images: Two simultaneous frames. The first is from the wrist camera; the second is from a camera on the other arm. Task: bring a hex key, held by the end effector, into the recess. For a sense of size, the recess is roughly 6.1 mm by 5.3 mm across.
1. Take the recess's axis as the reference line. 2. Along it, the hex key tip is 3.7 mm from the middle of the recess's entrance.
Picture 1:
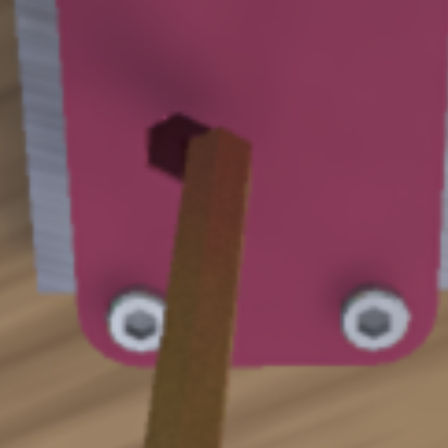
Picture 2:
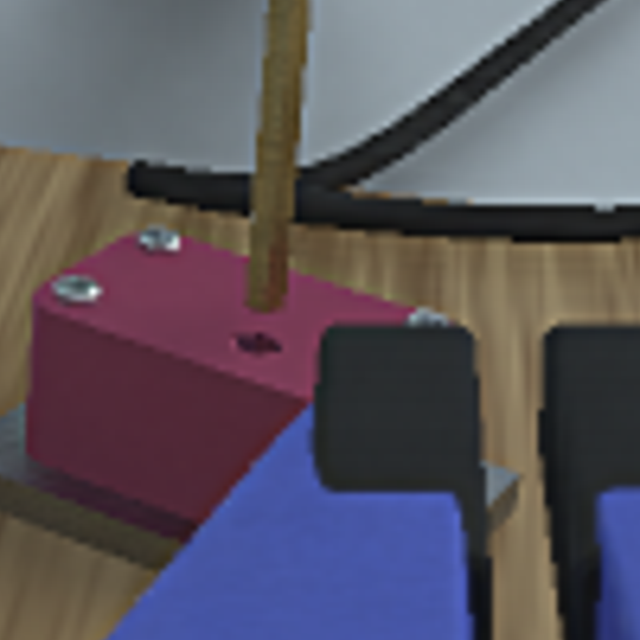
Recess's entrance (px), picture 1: (178, 147)
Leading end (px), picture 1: (220, 156)
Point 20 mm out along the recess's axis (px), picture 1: (171, 277)
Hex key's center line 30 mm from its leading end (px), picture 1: (193, 365)
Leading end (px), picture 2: (264, 304)
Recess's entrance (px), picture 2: (256, 343)
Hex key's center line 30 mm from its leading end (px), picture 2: (282, 82)
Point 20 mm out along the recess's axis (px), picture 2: (271, 195)
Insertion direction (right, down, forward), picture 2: [-0.11, 0.96, 0.25]
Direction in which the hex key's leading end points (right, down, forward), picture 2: [-0.09, 0.95, 0.30]
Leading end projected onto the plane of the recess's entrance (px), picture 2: (262, 330)
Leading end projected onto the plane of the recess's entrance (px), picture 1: (221, 134)
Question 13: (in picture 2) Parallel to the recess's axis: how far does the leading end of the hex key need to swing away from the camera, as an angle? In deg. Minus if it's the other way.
-3
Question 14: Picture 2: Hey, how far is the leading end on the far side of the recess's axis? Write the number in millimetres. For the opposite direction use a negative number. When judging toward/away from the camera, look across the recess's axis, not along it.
3.6
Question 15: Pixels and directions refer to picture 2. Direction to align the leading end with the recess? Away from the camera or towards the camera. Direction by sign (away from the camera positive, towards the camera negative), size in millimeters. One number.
-3.6
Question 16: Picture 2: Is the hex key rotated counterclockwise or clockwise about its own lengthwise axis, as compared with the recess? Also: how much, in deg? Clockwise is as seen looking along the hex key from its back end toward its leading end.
Clockwise, 1°
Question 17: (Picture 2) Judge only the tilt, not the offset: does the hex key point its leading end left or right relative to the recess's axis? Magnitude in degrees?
Right, 1°
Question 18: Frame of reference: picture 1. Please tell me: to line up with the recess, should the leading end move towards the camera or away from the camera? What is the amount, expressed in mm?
Away, 1.4 mm
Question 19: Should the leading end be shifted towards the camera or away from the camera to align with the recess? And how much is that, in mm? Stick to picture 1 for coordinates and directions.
Away, 1.4 mm
